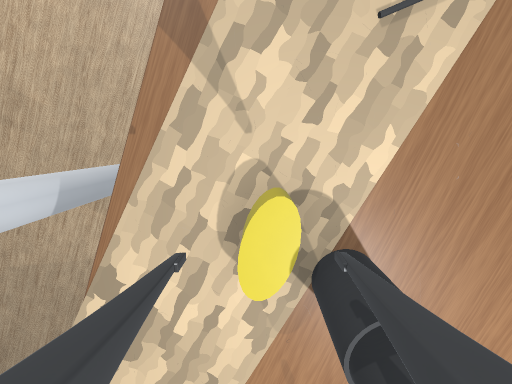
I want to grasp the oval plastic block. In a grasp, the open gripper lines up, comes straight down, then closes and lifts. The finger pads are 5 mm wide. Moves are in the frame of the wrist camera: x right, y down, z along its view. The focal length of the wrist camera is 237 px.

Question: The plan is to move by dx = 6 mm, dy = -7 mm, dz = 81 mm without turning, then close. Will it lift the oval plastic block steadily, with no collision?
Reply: Yes.

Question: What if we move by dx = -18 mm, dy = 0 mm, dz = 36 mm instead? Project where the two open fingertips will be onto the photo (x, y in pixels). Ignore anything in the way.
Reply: (177, 243) and (295, 242)

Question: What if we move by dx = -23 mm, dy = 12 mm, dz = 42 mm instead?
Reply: (172, 256) and (286, 256)

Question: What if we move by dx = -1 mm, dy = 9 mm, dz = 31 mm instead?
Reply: (197, 256) and (318, 255)

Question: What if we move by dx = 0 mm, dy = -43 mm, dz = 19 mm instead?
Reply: (194, 185) and (324, 183)
